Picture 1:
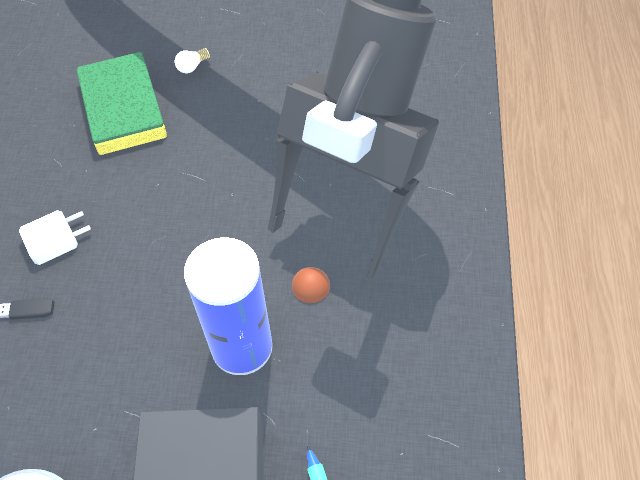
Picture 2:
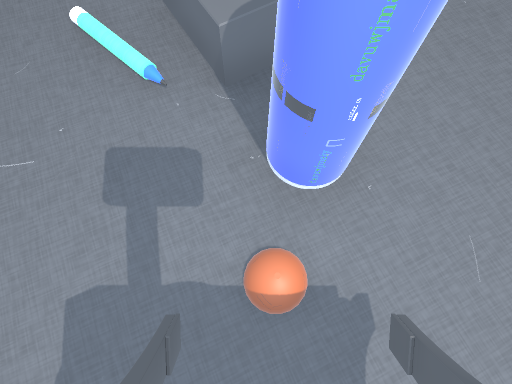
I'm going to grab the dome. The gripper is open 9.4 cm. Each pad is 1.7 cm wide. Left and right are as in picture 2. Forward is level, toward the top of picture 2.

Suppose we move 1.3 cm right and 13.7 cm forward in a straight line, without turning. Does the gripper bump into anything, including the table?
Yes.
